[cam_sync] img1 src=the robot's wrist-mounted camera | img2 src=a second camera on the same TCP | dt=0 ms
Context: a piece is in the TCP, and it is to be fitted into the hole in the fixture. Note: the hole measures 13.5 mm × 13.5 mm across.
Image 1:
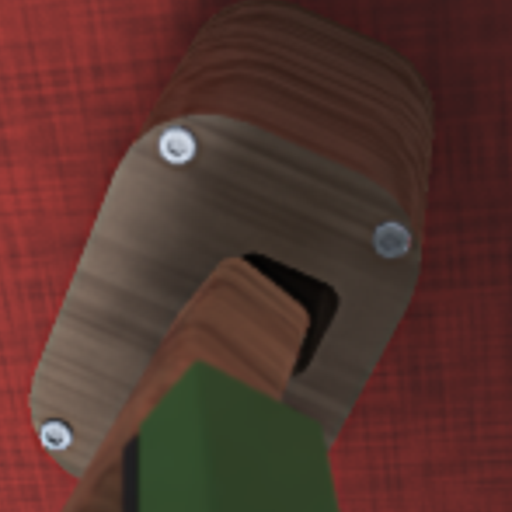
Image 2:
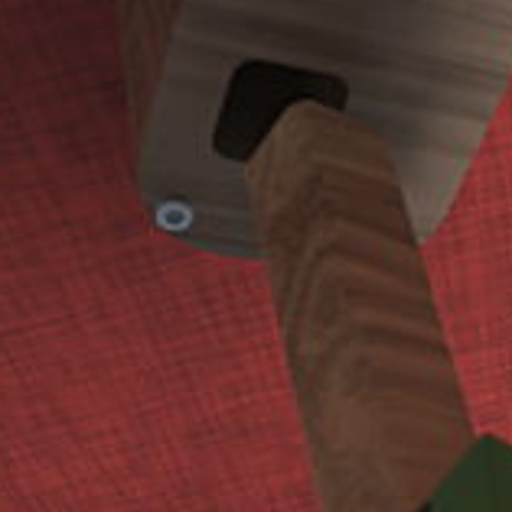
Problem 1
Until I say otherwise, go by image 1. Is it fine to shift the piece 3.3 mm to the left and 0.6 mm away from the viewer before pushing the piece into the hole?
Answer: No. That move goes the wrong way. Tilt the piece's tail end 3° to the right and 5° away from the viewer, pivoting on its tip. Roll it 14° anticlockwise, as seen from its tail end. Move the piece 3.3 mm to the right and 0.6 mm away from the viewer. Then slide it straight in.
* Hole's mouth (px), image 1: (272, 315)
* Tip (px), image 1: (240, 323)
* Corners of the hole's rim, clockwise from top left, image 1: (242, 245), (346, 292), (300, 382), (199, 338)
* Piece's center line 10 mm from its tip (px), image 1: (226, 353)
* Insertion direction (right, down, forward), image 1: [0.19, -0.51, 0.84]
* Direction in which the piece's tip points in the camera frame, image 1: [0.22, -0.43, 0.88]
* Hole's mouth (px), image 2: (279, 117)
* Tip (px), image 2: (315, 156)
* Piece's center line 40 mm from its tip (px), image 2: (390, 443)
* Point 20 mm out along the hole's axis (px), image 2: (305, 235)
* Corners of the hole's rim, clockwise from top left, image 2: (237, 54), (355, 79), (318, 176), (206, 155)
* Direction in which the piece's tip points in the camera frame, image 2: [-0.22, -0.83, 0.51]
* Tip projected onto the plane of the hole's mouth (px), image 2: (308, 124)
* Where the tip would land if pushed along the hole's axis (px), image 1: (247, 303)
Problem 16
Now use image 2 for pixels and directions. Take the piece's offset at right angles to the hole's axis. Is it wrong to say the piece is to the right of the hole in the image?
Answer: No
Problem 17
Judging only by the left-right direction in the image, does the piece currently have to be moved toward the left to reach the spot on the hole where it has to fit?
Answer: Yes
